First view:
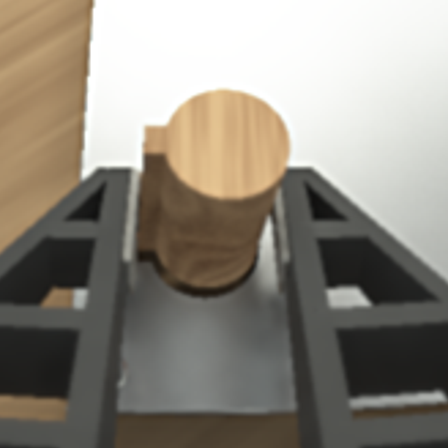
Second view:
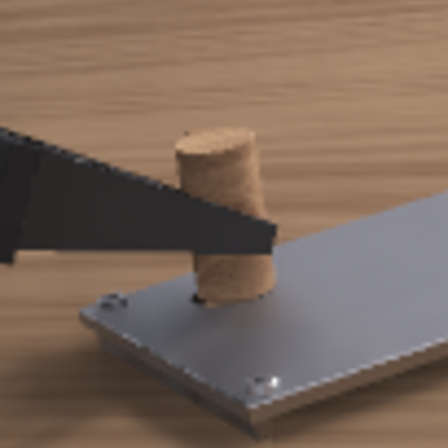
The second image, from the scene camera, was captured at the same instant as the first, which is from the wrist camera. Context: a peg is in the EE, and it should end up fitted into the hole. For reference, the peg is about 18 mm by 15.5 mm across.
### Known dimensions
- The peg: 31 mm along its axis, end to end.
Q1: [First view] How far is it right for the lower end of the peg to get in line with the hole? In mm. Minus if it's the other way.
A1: -0.2
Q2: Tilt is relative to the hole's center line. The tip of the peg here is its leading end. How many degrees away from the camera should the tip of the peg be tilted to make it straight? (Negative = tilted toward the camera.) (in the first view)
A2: 2°
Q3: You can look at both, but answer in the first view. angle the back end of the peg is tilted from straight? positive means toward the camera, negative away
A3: -2°
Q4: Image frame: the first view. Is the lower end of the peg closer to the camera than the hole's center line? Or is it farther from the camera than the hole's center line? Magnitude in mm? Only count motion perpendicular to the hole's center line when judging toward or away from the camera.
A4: Farther, 0.9 mm
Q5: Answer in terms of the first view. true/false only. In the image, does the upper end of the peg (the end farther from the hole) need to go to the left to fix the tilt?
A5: true
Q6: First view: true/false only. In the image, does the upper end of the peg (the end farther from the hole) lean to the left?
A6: false
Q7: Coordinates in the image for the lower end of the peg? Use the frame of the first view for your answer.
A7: (206, 239)
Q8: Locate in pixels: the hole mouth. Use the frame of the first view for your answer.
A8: (204, 245)
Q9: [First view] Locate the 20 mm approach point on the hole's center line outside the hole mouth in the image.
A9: (210, 191)
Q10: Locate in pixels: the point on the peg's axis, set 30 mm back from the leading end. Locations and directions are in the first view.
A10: (227, 143)
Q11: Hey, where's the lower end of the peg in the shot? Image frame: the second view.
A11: (236, 287)
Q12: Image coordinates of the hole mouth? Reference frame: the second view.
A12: (233, 291)
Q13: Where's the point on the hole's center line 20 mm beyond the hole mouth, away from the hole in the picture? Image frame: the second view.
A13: (213, 195)
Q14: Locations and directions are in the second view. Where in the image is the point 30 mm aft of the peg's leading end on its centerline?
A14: (214, 143)
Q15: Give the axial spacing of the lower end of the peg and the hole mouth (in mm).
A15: 0.6 mm
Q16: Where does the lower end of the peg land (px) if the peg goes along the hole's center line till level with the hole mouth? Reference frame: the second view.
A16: (237, 290)
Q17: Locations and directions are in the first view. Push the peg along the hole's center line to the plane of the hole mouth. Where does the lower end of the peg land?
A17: (206, 240)
